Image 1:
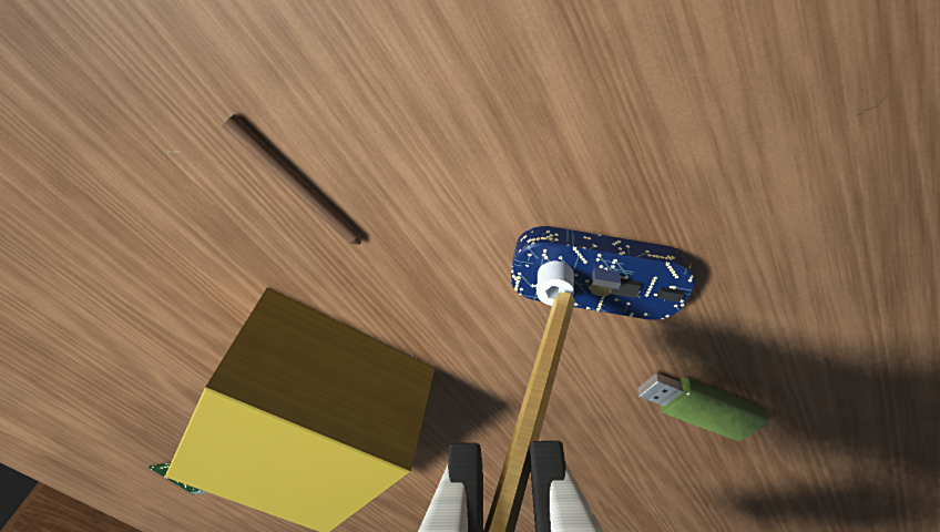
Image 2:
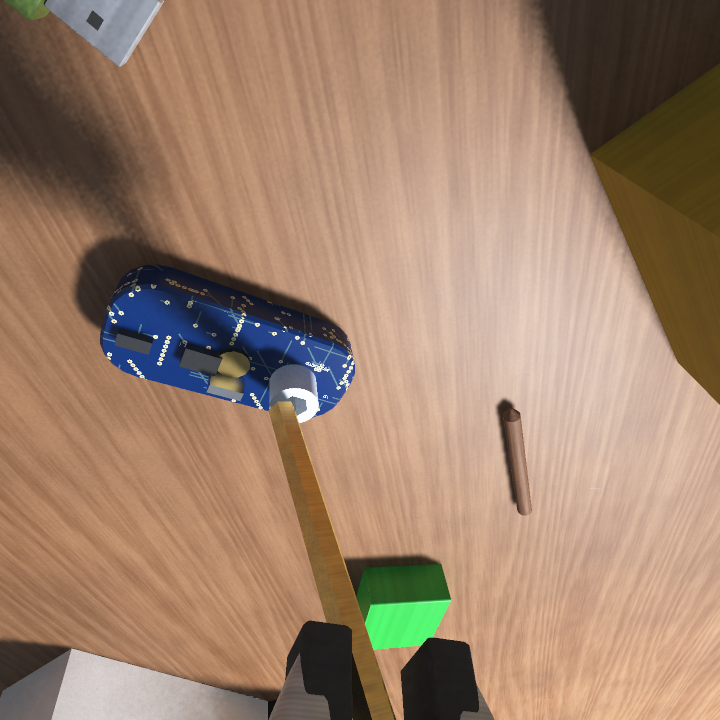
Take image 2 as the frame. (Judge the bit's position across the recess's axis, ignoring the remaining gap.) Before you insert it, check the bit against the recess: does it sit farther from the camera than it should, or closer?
Closer
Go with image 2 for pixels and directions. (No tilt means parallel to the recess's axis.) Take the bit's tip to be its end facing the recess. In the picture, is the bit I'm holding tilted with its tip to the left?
Yes
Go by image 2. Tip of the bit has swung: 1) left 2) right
1
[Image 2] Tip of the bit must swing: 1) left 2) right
2
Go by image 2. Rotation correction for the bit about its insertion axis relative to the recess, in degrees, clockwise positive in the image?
+10
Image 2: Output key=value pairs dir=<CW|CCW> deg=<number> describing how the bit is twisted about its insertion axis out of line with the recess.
dir=CCW deg=10
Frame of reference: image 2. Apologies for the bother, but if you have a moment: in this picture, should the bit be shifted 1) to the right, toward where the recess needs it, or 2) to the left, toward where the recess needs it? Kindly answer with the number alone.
1
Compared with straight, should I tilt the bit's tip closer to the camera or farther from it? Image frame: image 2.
Farther from the camera.
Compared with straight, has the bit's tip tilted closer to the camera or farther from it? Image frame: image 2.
Closer to the camera.
